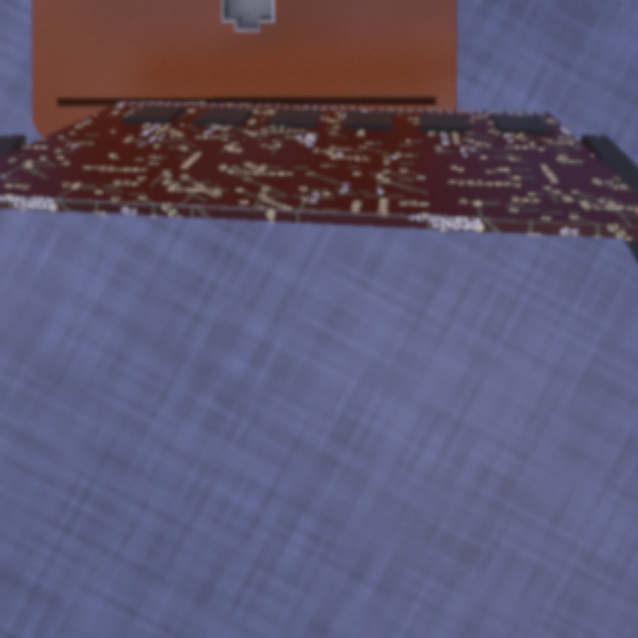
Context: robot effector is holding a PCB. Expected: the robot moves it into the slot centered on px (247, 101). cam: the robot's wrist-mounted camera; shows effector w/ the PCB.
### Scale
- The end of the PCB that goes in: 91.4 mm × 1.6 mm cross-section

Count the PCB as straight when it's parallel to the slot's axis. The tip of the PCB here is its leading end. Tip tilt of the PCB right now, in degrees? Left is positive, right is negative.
-9°
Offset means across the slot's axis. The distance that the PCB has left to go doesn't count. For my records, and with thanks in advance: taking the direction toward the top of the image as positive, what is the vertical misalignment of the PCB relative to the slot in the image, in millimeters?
+2.4 mm
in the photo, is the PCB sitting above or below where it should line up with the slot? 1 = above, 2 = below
1
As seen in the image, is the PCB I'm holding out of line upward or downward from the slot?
upward
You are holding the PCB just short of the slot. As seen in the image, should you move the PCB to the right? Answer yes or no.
No
